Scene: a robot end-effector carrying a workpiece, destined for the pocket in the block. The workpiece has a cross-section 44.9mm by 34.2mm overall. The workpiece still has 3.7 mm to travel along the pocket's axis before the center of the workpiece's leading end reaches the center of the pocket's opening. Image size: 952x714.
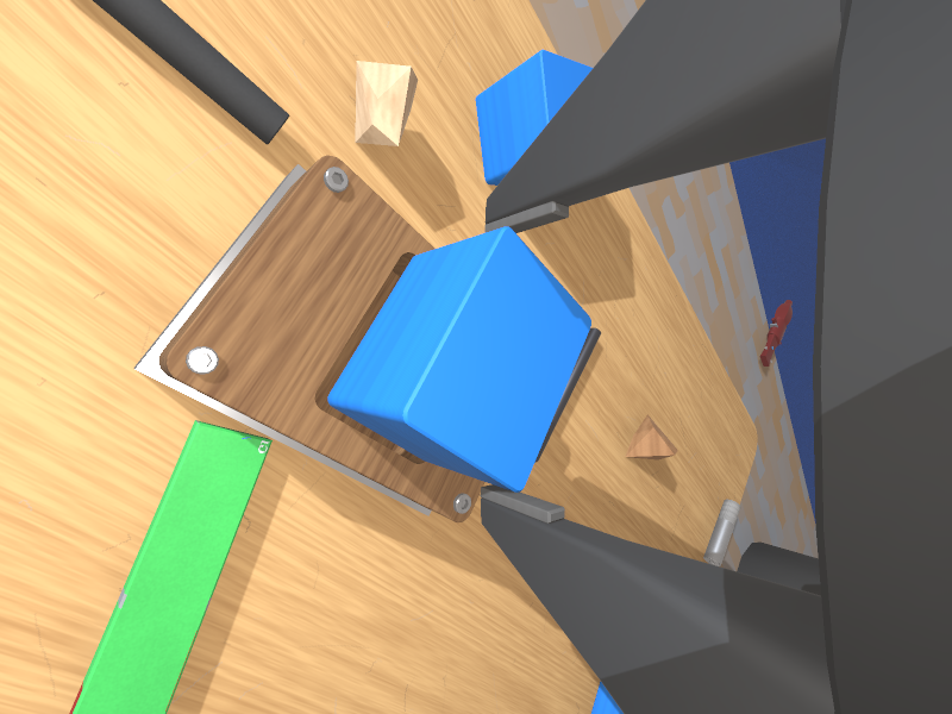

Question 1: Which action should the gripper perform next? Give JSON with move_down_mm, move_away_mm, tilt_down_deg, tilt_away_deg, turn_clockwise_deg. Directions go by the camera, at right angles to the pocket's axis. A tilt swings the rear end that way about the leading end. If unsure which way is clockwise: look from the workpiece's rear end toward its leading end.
{"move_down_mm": 0.0, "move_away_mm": 0.0, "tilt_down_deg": 0, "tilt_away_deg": 0, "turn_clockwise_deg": 0}
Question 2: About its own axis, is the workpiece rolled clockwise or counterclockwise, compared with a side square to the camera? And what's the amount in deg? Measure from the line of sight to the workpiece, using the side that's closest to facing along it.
32° clockwise
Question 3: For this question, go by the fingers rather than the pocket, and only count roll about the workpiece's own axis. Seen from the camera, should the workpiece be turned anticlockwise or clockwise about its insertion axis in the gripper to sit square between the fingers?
Anticlockwise
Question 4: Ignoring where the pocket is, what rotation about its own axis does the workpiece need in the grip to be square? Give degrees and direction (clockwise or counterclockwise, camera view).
32° counterclockwise
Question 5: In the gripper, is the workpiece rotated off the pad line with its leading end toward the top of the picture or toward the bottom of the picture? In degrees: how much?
0°
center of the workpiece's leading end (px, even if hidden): [422, 359]
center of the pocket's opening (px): [415, 359]
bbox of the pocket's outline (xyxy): [309, 246, 494, 468]
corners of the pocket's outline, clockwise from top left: [406, 246], [494, 326], [423, 468], [309, 402]
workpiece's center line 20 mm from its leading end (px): [468, 360]
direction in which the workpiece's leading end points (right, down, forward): [-0.63, -0.01, 0.78]
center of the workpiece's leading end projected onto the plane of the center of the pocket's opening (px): [415, 359]
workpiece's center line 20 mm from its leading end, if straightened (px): [468, 360]
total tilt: 0°
